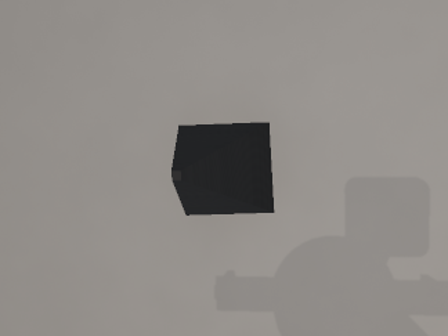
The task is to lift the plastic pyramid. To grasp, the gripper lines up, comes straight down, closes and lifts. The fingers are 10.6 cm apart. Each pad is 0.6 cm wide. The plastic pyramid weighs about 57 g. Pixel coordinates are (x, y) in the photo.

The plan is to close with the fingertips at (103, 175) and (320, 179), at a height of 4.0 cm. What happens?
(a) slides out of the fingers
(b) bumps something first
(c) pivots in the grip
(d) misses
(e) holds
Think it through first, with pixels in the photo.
Way in: clear.
The fingers overlap it by 2.0 cm from their tips.
Width at the pads: 2.0 cm
Once gripped, the pads press on it about 20° from head-on.
Weight: about 57 g
Center of mass: (216, 170), 0.2 cm horizontally from the middle of where it's gripped
The pads can hold that.
Answer: e
